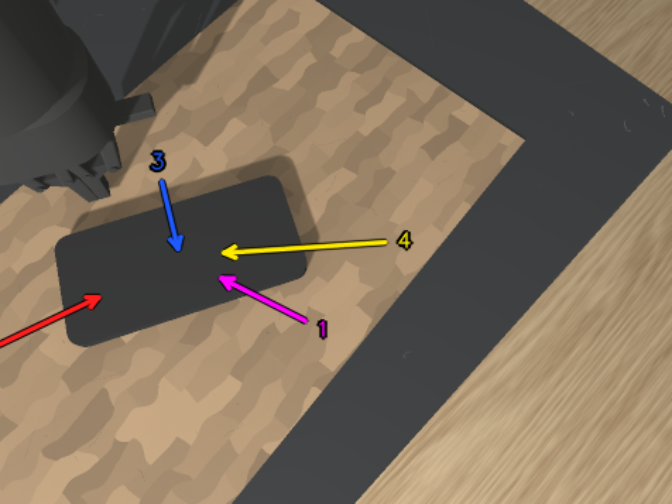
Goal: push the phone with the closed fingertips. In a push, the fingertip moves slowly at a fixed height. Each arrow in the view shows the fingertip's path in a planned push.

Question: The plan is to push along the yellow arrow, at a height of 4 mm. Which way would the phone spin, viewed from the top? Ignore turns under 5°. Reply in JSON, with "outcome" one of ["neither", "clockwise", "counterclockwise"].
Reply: {"outcome": "neither"}
